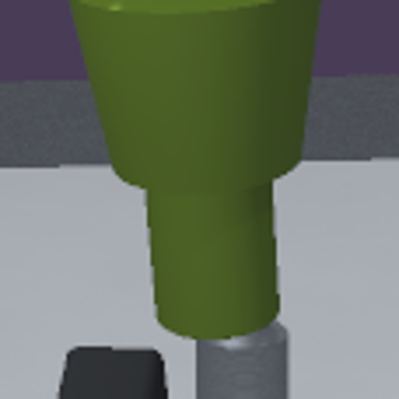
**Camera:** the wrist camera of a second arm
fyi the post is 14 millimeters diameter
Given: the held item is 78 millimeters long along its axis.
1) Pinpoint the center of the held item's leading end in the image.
(218, 312)

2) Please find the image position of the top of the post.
(241, 320)

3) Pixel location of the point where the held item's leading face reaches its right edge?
(279, 309)

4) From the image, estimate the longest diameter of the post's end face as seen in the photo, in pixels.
66

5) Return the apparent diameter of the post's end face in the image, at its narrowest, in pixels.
21

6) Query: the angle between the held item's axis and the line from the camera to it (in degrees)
64

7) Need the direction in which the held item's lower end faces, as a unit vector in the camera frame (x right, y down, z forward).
[0.02, 0.95, 0.31]

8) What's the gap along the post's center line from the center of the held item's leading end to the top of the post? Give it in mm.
2.8 mm

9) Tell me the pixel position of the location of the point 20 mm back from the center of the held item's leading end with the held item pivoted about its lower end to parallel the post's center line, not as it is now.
(216, 179)

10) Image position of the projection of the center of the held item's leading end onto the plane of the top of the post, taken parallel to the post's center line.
(218, 330)

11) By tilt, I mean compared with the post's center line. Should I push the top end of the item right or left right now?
Right

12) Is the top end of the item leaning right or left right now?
Left

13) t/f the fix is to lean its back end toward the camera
false

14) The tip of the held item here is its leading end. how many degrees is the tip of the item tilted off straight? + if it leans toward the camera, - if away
-8°

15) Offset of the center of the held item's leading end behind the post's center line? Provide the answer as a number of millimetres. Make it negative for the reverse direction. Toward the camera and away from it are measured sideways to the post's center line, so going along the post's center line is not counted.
-4.8

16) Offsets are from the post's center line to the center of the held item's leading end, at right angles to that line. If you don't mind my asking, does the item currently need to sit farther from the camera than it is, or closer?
farther

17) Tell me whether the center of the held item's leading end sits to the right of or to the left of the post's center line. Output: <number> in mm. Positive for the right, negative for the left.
-3.5
